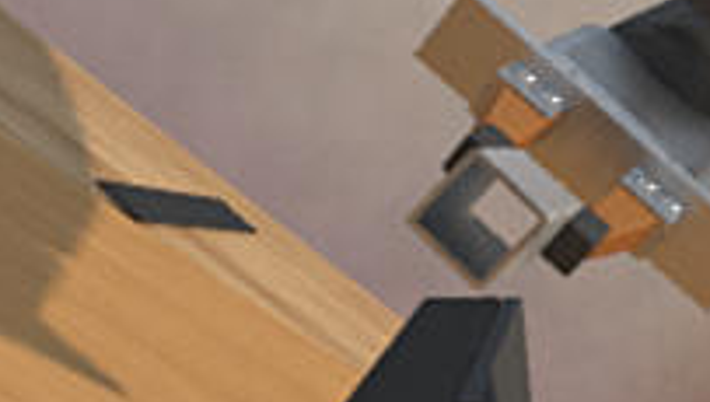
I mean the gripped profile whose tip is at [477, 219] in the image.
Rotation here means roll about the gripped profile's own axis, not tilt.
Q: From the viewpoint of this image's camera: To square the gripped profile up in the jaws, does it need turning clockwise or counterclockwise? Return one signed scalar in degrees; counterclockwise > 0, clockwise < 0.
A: 3

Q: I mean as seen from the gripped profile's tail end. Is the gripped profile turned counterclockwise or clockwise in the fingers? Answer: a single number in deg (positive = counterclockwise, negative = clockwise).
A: 3

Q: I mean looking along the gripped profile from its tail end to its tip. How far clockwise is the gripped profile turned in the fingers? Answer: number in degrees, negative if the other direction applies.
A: -3
